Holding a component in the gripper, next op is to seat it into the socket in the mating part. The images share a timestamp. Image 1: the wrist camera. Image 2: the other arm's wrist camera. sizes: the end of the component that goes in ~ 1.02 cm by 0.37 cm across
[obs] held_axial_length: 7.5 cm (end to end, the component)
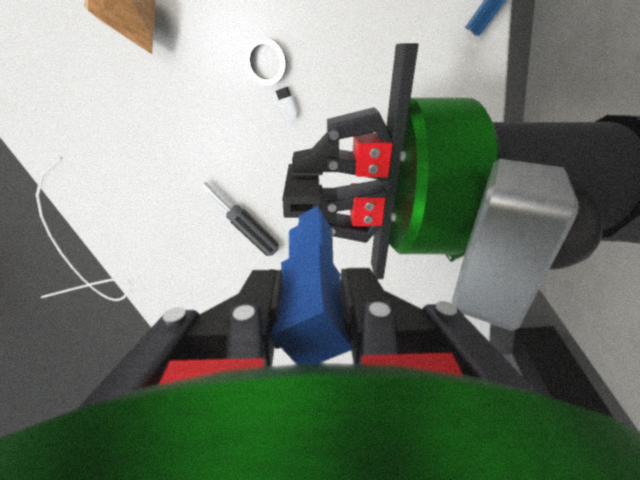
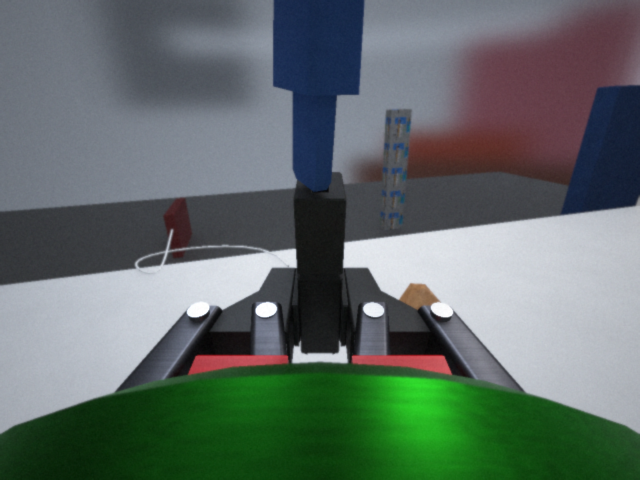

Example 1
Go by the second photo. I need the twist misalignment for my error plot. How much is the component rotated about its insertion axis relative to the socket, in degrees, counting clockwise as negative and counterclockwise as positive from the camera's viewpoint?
29.5°

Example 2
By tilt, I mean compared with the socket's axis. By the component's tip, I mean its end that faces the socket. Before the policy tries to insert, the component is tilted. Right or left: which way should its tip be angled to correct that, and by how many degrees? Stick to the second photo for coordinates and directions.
Right, 2.5 degrees

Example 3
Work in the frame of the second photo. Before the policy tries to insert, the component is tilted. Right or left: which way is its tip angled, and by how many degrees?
Left, 2.5 degrees

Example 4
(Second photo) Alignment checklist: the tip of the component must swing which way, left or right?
right

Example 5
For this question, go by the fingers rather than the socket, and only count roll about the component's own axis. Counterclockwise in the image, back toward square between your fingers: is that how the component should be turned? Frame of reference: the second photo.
No

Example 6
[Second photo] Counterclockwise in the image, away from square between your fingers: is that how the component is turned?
Yes

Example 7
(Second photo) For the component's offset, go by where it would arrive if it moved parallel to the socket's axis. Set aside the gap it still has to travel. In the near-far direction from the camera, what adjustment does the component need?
Move it farther from the camera.

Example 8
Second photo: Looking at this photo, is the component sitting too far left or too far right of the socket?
It's sitting too far left.

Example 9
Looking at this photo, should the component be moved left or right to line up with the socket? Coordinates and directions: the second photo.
It should be moved right.

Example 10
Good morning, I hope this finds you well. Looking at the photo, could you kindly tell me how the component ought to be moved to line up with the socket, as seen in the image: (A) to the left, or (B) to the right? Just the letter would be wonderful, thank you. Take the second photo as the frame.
B
